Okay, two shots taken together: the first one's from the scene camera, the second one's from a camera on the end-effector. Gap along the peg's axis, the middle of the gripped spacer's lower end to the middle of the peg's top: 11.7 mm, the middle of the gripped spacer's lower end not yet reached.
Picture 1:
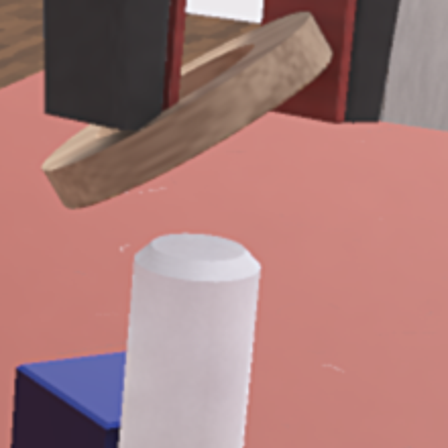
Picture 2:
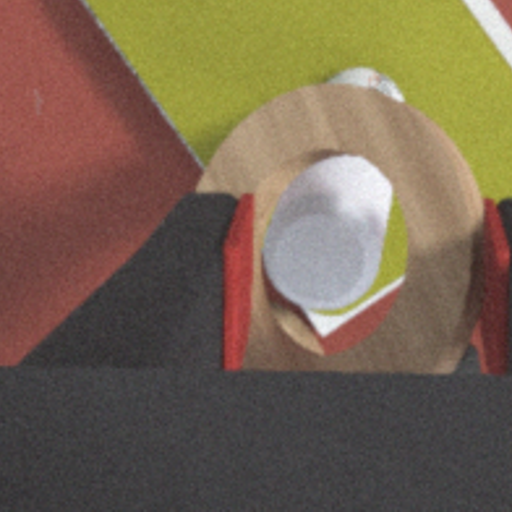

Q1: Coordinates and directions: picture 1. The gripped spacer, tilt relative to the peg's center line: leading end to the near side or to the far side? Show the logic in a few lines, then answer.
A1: If it were straight, the gripped spacer would be seen about 77° from end-on
It's seen about 82° from end-on
Its tail end leans 82 - 77 = 5° to the far side, so its leading end points to the near side
Final answer: near side

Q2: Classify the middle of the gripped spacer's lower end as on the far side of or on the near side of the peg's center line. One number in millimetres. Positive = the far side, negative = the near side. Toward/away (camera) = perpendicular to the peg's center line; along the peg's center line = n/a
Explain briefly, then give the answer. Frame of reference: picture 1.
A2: Picture 1: leading end at (197, 130), peg at (198, 247)
Picture 2: leading end at (342, 253), peg at (319, 258)
Let g be the gap along the axis, d the offset away from picture 1's camera, and s the offset to the right in picture 1
s ≈ -1.3 mm
In picture 1 it looks 13.2 mm out along the axis: 0.96 g + 0.28 d = 13.2
In picture 2 it looks -1.2 mm out along the axis: 0.42 g - 0.8 d + 0.43 s = -1.2
Solving: g = 11.7 mm, d = 7.0 mm
Final answer: 7.0

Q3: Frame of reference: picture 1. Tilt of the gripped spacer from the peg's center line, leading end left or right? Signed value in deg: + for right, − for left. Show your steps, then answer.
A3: Leading end at (197, 130)
10 mm back along its center line: (154, 55)
If it were straight, that would be at (205, 44)
The difference has a component of 49.9 px left
At about 8.85 px/mm, that's 49.9 / 8.85 = 5.6 mm
Its tail end leans asin(5.6 / 10) = 34° that way, so its leading end points right
Final answer: 34

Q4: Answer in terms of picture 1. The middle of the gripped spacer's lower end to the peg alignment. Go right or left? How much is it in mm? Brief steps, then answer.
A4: Leading end at (197, 130), peg at (198, 247)
Gap along the axis ≈ 11.7 mm
Pushed straight on, it lands at (188, 229)
Its miss has a component of 11.1 px left
Scale that way ≈ 8.76 px/mm
Offset = 11.1 / 8.76 = 1.3 mm
Final answer: right, 1.3 mm

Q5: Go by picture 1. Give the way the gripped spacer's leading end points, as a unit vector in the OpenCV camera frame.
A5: [0.51, 0.84, 0.18]

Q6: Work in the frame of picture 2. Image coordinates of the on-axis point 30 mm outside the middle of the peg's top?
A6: (282, 392)

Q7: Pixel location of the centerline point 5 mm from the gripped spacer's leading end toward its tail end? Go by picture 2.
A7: (321, 249)

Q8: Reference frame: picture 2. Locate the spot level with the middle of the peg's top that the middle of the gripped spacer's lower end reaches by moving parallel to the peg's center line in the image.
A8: (352, 211)
